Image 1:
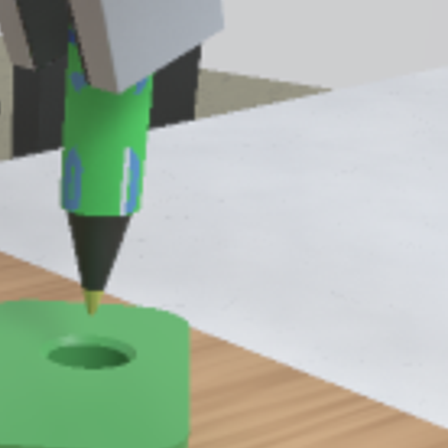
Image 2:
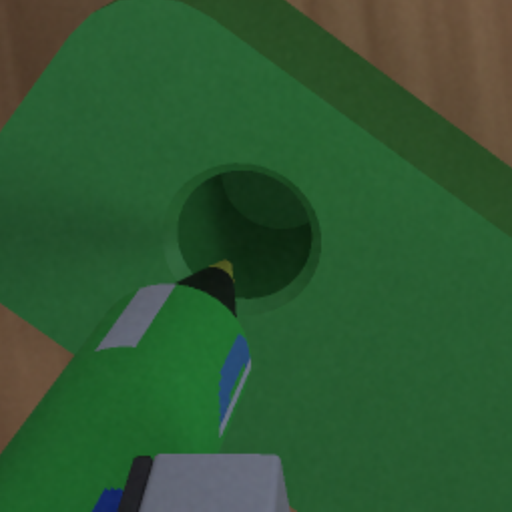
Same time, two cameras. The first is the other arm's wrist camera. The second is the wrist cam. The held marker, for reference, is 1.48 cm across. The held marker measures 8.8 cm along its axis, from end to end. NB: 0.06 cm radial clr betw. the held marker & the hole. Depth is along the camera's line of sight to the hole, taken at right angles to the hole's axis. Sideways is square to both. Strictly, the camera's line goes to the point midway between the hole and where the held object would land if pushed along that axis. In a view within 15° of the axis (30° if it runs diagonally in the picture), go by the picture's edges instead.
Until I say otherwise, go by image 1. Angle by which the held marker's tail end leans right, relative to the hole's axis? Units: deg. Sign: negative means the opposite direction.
0
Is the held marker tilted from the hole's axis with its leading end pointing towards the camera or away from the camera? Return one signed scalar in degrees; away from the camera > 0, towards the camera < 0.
0
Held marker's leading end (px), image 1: (91, 313)
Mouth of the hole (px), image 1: (88, 351)
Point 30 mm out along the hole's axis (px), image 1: (99, 188)
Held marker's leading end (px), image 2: (225, 266)
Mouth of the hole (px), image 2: (241, 240)
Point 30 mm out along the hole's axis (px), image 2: (162, 380)
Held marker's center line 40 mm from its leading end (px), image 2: (88, 502)
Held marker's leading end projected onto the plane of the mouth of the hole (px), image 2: (240, 238)
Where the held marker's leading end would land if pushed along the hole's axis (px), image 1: (88, 351)
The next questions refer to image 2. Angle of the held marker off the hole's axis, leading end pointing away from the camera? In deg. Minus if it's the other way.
0
